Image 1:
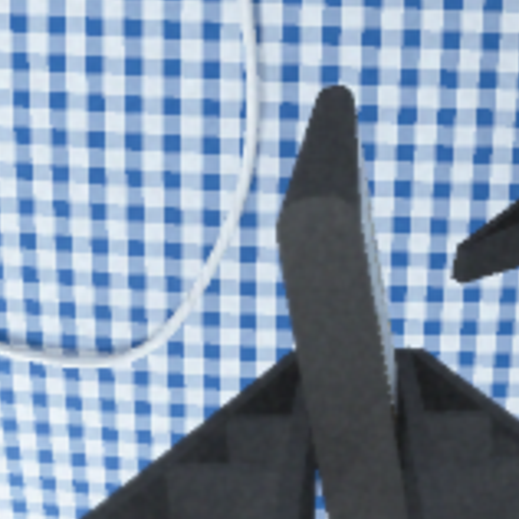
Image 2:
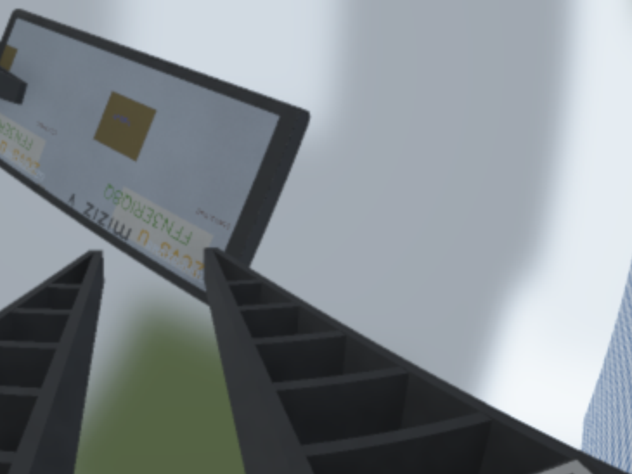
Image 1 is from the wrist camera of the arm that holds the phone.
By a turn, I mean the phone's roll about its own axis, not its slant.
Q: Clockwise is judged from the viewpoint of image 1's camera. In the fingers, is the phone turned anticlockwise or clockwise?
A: Anticlockwise
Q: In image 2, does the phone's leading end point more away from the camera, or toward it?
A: Toward
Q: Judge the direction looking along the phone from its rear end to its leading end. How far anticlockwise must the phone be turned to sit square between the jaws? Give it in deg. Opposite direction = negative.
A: -8
